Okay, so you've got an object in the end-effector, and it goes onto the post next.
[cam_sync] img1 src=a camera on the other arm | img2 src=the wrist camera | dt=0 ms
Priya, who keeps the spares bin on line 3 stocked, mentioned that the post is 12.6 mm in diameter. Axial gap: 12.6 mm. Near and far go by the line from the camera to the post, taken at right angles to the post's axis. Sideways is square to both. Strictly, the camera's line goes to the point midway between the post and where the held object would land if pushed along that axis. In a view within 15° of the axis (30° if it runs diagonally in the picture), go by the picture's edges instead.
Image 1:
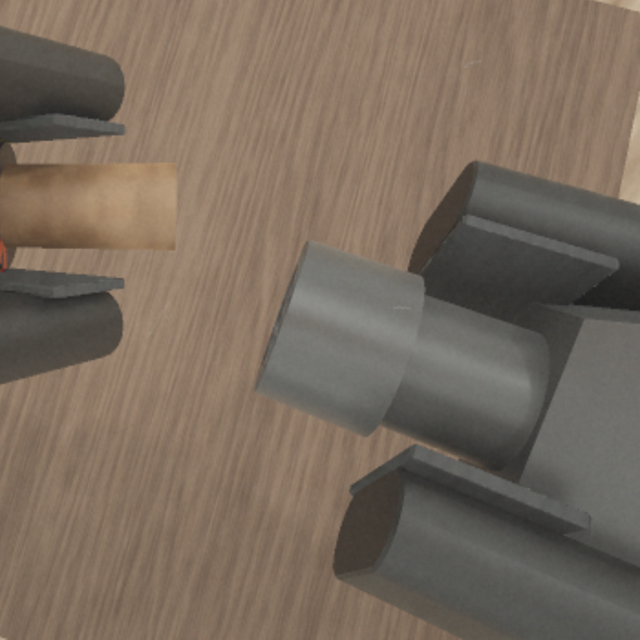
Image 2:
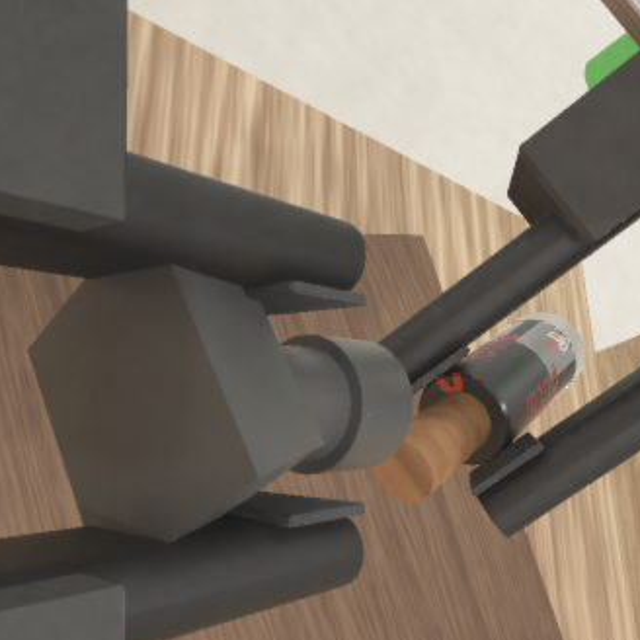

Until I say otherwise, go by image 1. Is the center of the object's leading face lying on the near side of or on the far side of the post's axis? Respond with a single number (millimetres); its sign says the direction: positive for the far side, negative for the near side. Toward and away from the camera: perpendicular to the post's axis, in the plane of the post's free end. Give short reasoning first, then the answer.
Image 1: leading end at (279, 314), post at (175, 206)
Image 2: leading end at (358, 404), post at (400, 471)
Let g be the gap along the axis, d the offset away from image 1's camera, and s the offset downward in image 1
s ≈ 14.1 mm
In image 1 it looks 12.8 mm out along the axis: 1.0 g - 0.02 d = 12.8
In image 2 it looks -1.8 mm out along the axis: 0.65 g + 0.75 d - 0.13 s = -1.8
Solving: g = 12.6 mm, d = -10.9 mm
Answer: -10.9

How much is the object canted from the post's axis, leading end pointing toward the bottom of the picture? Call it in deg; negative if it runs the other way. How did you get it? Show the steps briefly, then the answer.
Leading end at (279, 314)
30 mm back along its center line: (552, 415)
If it were straight, that would be at (547, 323)
The difference has a component of 87.0 px toward the bottom of the picture
At about 8.94 px/mm, that's 87.0 / 8.94 = 9.7 mm
Its rear end leans asin(9.7 / 30) = 19° that way, so its leading end points toward the top of the picture
Answer: -19

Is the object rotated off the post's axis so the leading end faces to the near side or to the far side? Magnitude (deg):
far side, 9°

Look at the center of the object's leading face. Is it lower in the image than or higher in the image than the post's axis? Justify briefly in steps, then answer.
Leading end at (279, 314), post at (175, 206)
Gap along the axis ≈ 12.6 mm
Pushed straight on, it lands at (176, 311)
Its miss has a component of 104.4 px toward the bottom of the picture
Scale that way ≈ 7.4 px/mm
Offset = 104.4 / 7.4 = 14.1 mm
Answer: lower
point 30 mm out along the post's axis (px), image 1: (398, 208)
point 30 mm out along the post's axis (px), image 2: (300, 556)
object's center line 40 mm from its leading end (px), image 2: (154, 403)
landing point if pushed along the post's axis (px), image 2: (398, 378)

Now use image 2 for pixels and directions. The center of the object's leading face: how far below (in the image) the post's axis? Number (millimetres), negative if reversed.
-13.1

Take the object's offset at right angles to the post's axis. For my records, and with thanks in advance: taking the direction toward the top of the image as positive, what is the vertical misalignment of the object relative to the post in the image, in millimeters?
+13.1 mm
